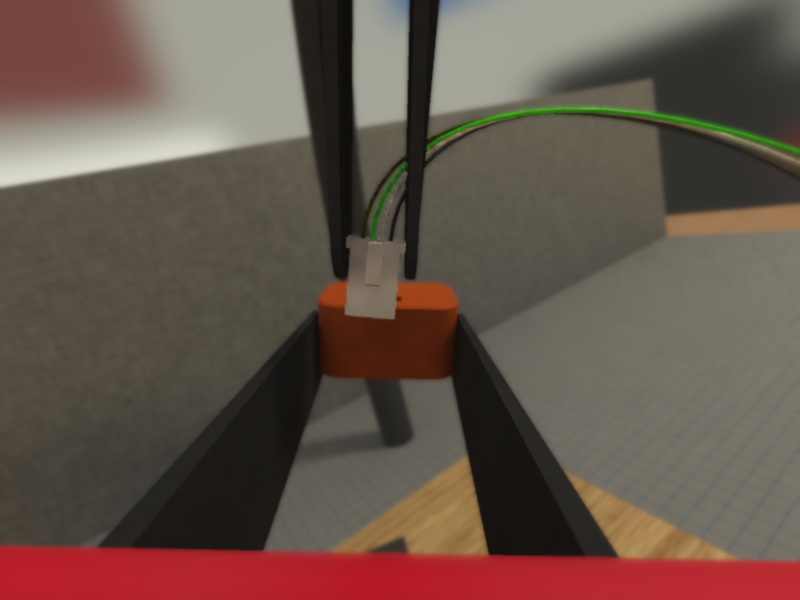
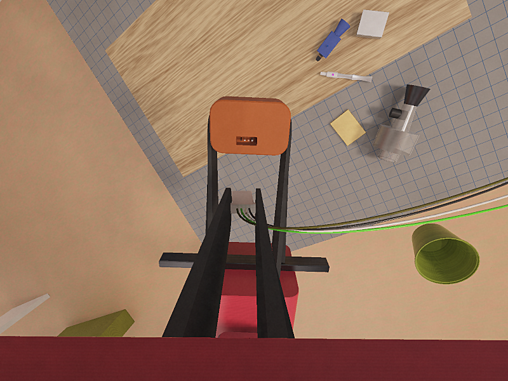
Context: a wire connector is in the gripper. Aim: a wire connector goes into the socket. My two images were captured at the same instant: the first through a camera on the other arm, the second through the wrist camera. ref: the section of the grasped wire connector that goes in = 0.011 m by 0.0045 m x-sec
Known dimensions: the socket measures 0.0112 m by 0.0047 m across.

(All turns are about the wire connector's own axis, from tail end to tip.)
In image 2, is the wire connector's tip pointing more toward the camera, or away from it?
away
